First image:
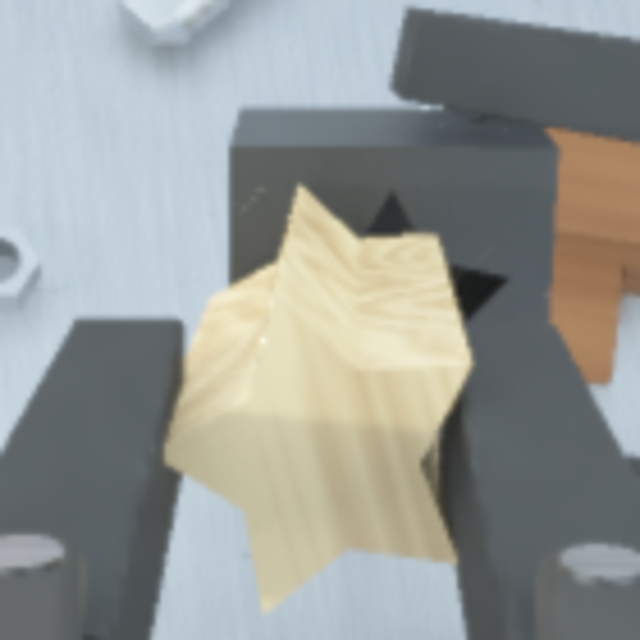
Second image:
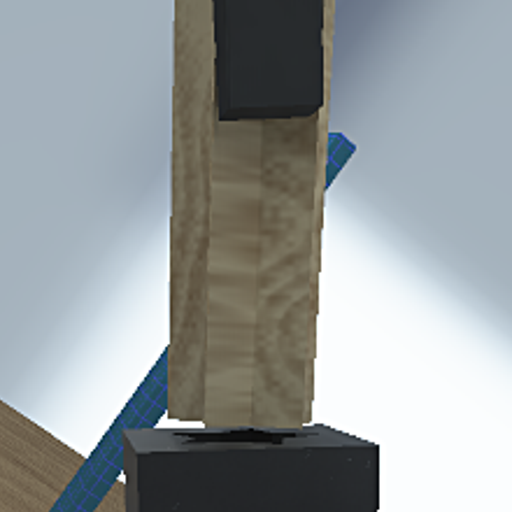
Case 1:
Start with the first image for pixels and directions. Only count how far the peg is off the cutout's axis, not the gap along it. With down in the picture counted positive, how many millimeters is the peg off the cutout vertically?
-1 mm
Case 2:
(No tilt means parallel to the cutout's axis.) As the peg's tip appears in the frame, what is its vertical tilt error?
Tip tilted down
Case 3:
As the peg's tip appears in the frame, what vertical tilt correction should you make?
Tip tilted up
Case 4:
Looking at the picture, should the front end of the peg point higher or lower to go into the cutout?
higher
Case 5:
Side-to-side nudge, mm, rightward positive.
6 mm
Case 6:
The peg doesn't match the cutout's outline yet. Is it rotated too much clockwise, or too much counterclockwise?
It's rotated too much counterclockwise.
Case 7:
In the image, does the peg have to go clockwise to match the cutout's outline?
Yes.
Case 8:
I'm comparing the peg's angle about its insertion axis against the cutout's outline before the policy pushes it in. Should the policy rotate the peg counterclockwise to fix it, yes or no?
No.
